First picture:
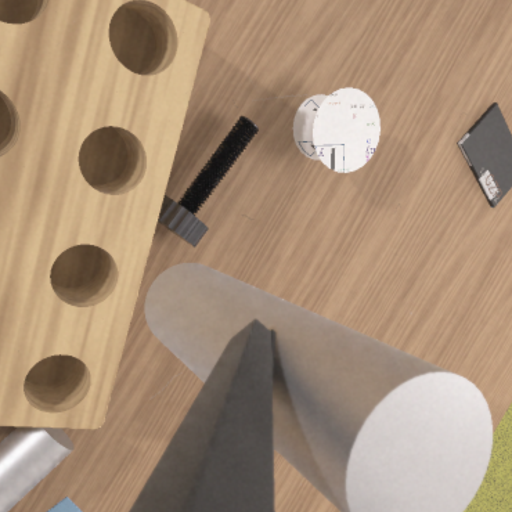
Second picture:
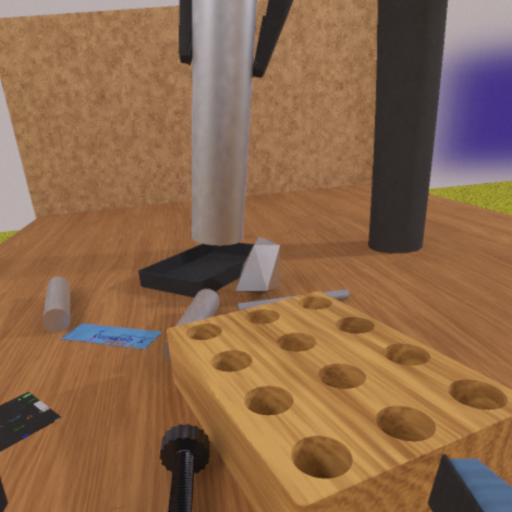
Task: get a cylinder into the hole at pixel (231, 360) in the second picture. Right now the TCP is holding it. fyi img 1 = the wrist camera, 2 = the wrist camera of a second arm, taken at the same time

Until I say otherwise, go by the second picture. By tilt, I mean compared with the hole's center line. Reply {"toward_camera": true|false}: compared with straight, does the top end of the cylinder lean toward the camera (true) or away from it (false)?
{"toward_camera": true}

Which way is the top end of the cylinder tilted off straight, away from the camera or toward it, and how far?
Toward the camera, 3 degrees

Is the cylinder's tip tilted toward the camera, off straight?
No.

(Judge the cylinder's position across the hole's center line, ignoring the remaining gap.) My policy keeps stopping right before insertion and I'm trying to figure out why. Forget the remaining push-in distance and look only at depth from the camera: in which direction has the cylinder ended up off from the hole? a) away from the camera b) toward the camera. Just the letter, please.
b

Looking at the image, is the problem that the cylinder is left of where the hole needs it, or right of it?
It's left of it.

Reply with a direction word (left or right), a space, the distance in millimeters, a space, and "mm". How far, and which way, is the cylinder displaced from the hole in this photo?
left 2.5 mm

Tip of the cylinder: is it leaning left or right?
Left.
